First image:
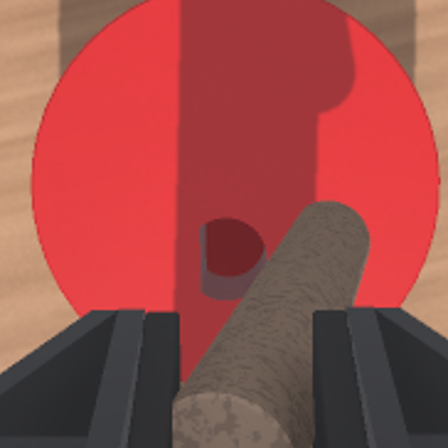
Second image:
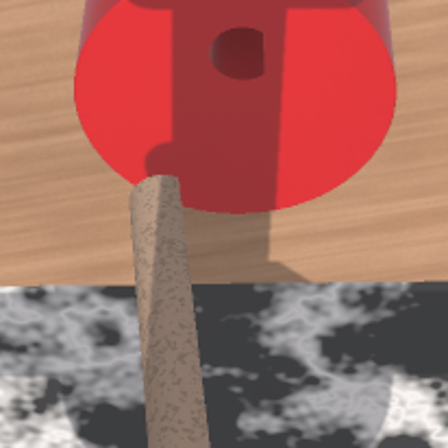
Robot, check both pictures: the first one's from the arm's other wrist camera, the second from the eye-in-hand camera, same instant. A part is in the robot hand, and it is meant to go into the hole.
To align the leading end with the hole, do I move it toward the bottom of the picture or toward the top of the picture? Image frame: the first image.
down

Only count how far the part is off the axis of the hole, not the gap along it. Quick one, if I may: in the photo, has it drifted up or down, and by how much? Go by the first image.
Up, 4 mm

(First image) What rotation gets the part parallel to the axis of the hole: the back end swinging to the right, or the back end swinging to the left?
right

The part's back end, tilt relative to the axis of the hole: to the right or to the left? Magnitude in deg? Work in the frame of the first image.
left, 7°

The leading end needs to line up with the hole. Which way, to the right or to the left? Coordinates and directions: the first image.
left

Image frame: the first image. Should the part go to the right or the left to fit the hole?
It should go to the left.

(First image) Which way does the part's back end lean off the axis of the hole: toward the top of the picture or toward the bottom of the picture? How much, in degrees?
down, 3°

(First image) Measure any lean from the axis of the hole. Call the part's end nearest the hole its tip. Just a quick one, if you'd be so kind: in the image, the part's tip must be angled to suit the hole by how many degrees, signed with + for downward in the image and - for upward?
+3°
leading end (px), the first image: (328, 242)
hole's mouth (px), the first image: (226, 259)
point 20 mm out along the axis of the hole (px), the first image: (223, 279)
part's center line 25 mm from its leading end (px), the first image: (308, 284)
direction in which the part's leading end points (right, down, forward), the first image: [0.16, -0.03, 0.99]
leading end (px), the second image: (161, 198)
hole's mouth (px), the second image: (242, 54)
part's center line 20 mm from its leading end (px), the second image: (172, 305)
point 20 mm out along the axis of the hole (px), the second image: (241, 147)
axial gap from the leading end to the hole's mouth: 25 mm
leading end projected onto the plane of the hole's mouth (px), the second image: (169, 76)
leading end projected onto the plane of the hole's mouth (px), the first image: (317, 222)

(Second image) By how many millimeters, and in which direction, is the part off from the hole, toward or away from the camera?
5 mm away from the camera

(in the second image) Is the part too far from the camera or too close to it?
Too far from the camera, by 5 mm.
